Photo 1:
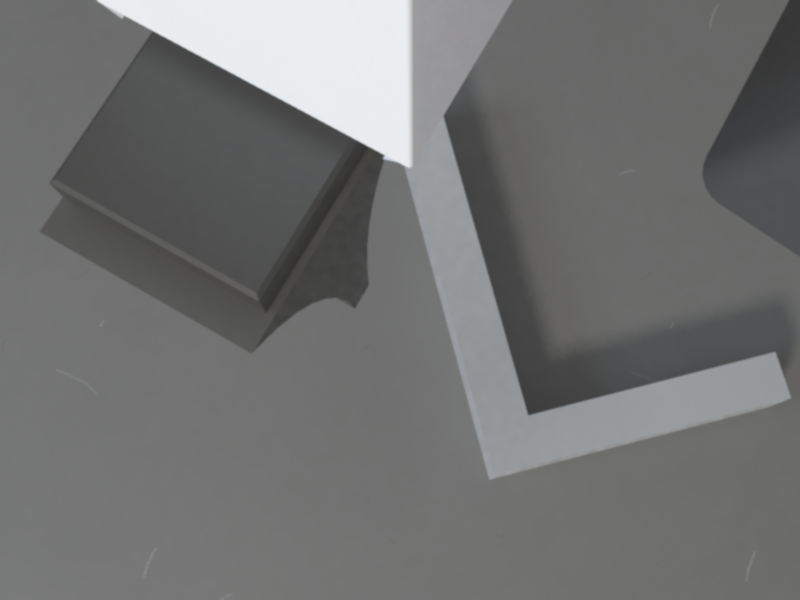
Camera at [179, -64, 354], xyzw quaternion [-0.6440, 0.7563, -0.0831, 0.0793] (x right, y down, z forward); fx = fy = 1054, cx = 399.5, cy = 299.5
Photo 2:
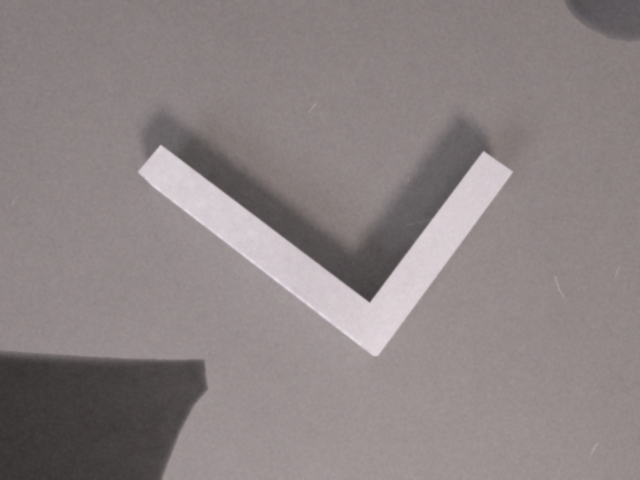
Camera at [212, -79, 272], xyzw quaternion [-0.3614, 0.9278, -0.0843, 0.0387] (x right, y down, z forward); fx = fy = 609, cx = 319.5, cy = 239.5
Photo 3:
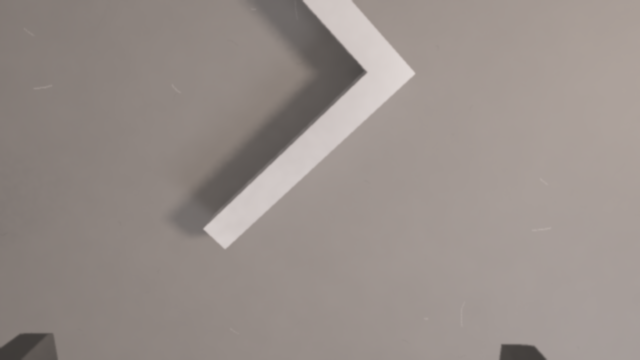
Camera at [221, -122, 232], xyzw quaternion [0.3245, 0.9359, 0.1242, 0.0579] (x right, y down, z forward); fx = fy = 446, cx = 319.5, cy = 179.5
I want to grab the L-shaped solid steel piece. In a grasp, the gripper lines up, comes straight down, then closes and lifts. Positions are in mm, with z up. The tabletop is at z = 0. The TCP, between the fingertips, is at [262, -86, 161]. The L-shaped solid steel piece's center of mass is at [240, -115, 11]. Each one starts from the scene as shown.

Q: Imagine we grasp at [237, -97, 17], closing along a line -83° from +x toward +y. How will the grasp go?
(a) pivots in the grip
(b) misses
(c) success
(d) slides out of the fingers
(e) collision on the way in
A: c

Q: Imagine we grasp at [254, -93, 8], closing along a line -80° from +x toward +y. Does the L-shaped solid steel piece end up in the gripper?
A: Yes
